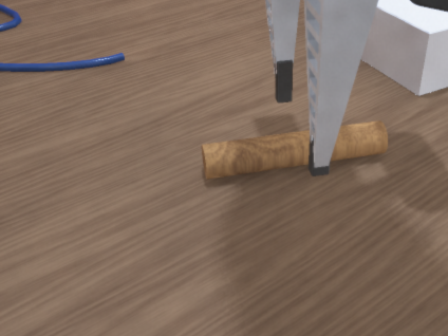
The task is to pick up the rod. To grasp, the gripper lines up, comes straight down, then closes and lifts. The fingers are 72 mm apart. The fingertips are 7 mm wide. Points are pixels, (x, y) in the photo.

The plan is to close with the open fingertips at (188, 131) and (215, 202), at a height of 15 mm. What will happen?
It slips out of the fingers as they lift.
